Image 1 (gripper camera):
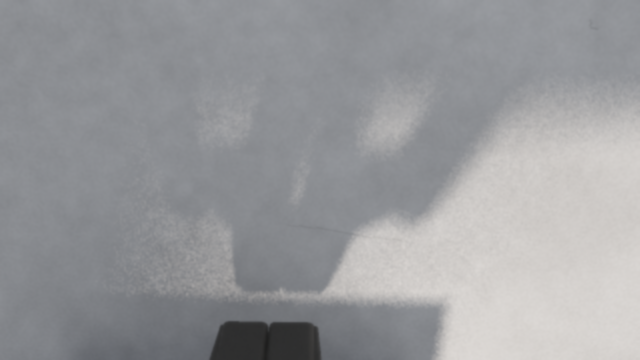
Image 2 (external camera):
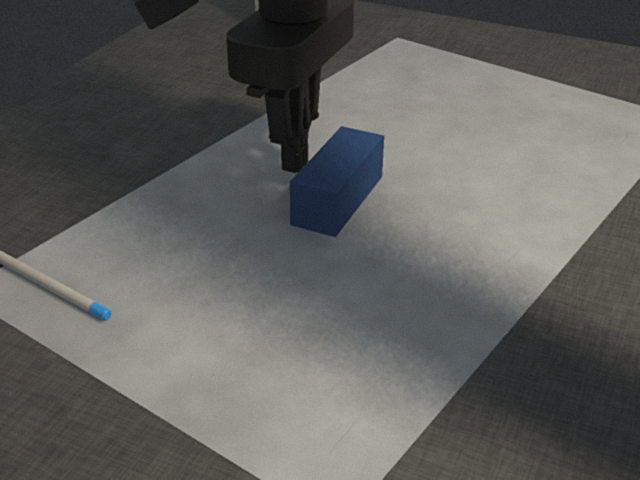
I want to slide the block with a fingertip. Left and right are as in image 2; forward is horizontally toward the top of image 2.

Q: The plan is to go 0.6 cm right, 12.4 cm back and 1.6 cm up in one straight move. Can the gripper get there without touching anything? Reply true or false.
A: false
